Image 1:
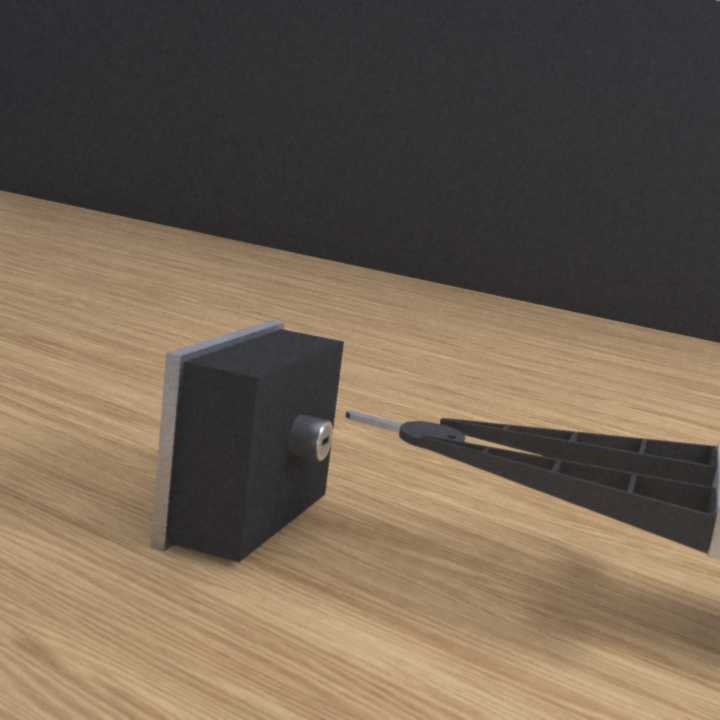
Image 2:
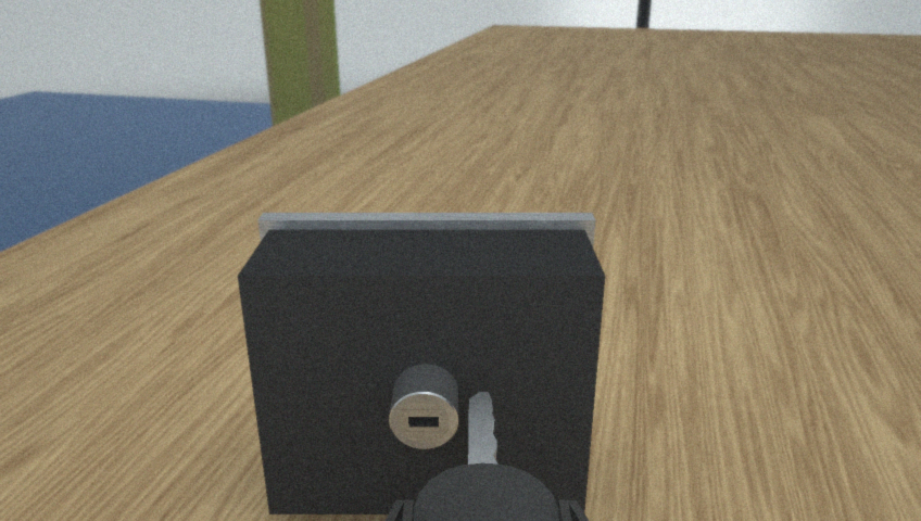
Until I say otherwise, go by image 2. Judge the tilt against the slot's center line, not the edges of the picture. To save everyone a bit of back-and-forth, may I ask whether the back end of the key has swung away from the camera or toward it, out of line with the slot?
Away

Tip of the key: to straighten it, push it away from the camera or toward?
Away

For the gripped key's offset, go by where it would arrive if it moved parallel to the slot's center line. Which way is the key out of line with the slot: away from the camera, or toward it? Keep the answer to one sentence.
It is out of line toward the camera.

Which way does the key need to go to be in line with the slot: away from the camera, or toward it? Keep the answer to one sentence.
It needs to go away from the camera.

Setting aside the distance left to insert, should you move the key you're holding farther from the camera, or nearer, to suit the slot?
Farther

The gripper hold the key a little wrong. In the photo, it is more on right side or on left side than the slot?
Right side
